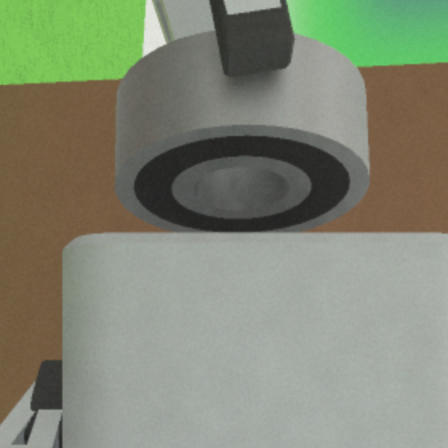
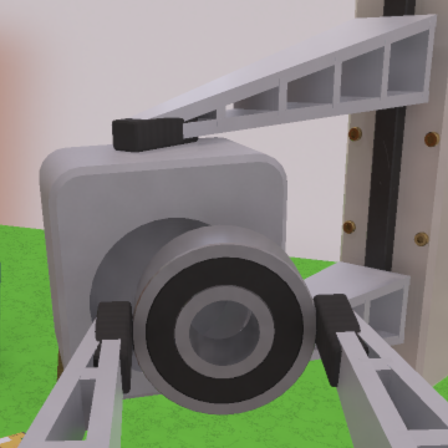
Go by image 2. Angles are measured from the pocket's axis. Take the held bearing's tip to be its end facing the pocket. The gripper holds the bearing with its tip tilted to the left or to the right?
The tip is tilted to the right.

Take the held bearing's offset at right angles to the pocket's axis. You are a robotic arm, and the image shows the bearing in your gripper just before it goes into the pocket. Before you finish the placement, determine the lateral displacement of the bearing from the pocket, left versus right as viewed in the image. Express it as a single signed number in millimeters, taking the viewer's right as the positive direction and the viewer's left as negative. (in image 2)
+8 mm

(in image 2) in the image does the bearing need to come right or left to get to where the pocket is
left

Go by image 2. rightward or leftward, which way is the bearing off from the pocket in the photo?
rightward
